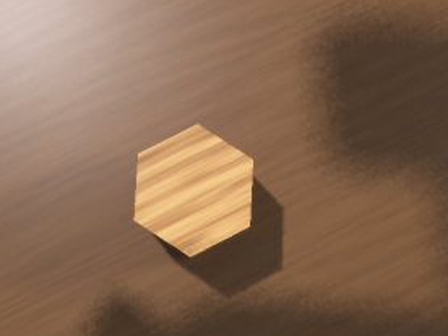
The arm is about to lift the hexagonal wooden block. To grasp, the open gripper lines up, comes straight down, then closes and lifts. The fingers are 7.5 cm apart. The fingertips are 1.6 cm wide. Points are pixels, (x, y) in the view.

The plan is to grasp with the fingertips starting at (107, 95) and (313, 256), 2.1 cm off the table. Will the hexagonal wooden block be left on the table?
No
